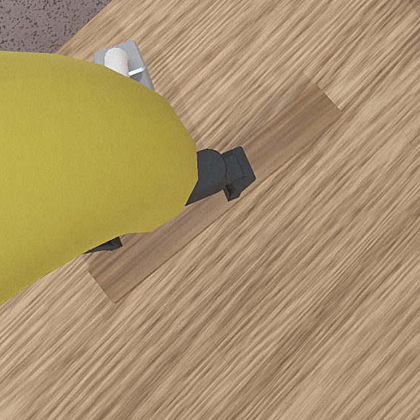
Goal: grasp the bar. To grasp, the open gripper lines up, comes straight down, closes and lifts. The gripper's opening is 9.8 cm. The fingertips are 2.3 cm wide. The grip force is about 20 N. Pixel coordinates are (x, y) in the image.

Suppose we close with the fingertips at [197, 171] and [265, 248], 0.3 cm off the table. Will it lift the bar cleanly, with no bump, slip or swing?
Yes
